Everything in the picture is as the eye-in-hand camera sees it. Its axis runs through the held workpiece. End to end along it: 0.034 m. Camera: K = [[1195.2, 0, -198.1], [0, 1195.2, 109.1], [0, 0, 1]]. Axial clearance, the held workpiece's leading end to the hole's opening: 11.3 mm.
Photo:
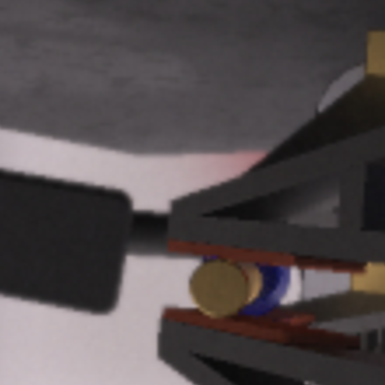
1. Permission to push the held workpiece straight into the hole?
Yes. It's lined up and straight, so guide it straight in.
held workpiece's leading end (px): (236, 279)
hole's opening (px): (244, 273)
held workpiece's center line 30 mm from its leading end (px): (221, 286)
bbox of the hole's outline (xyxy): [215, 246, 273, 301]
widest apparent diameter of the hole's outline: 59 px
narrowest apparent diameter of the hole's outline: 55 px
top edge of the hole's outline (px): (243, 246)
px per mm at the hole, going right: 7.6
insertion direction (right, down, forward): [0.39, 0.10, 0.92]
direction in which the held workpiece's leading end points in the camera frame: [0.39, 0.10, 0.92]
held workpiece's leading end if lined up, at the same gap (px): (240, 275)
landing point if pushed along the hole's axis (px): (240, 277)
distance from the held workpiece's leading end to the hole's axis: 0.7 mm
